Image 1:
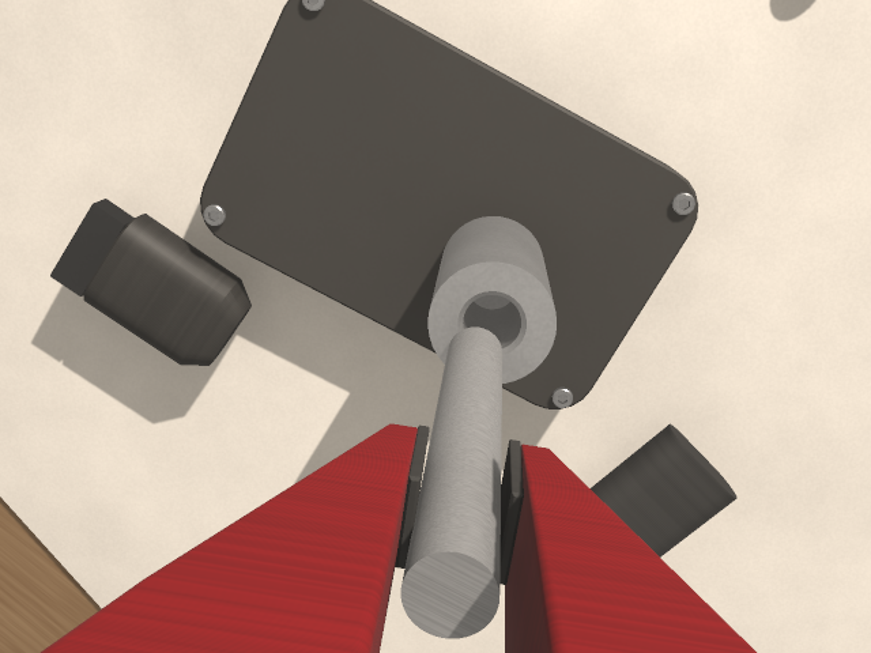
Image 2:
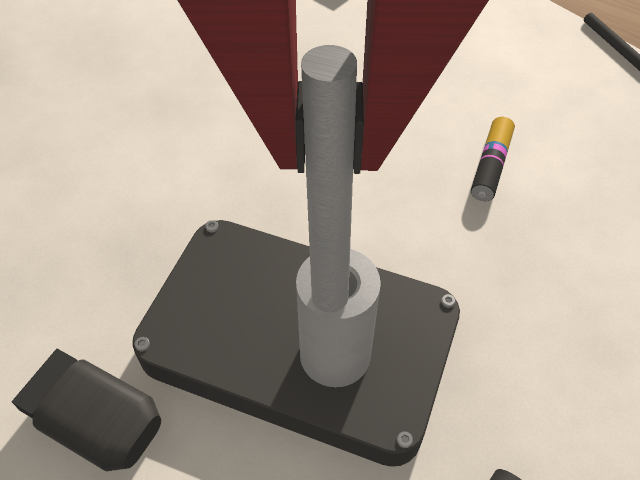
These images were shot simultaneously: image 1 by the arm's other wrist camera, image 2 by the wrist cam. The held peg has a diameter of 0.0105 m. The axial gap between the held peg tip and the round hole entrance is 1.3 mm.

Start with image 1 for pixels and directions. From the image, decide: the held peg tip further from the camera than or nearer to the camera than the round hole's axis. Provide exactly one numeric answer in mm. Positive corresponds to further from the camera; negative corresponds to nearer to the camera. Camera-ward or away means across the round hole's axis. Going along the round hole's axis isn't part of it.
+5.5

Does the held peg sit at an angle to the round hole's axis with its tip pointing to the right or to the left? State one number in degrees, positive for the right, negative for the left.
+0.7

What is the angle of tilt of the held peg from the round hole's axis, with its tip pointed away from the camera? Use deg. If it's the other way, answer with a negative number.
+0.8

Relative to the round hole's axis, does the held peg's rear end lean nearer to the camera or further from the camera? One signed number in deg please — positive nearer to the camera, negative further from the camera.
+0.8
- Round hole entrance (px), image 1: (492, 324)
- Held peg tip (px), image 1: (475, 353)
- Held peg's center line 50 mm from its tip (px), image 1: (463, 464)
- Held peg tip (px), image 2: (330, 296)
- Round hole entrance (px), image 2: (338, 281)
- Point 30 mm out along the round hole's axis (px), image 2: (340, 218)
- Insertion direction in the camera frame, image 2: [0.00, 0.58, 0.81]
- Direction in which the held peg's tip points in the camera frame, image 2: [0.01, 0.59, 0.80]
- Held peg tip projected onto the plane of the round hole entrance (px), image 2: (330, 298)
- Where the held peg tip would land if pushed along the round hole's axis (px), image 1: (475, 351)

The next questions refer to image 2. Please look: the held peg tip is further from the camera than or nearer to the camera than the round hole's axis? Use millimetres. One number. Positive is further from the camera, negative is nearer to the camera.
-5.9
